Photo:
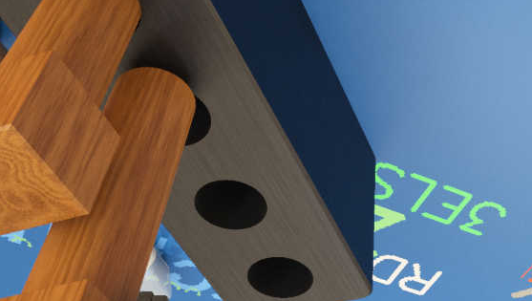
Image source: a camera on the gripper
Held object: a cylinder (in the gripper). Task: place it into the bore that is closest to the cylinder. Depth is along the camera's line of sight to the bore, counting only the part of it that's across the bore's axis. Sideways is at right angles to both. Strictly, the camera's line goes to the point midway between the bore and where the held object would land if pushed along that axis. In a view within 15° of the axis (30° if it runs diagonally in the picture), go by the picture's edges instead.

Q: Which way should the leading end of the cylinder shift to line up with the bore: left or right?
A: right

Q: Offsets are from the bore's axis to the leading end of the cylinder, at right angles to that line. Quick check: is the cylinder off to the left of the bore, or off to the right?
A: It's off to the left.

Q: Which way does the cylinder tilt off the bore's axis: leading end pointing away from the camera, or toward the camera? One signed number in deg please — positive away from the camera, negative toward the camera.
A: 0

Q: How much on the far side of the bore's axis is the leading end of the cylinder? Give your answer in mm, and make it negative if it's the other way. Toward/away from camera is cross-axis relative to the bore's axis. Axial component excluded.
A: -7
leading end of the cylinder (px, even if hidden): (156, 93)
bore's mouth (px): (170, 116)
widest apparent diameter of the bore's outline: 84 px
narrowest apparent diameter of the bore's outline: 59 px
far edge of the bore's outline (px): (160, 143)
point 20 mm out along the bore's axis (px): (148, 180)
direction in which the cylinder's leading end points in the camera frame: [0.00, -0.65, 0.76]
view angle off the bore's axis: 43°
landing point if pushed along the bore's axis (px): (159, 87)
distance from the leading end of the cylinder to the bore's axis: 8 mm
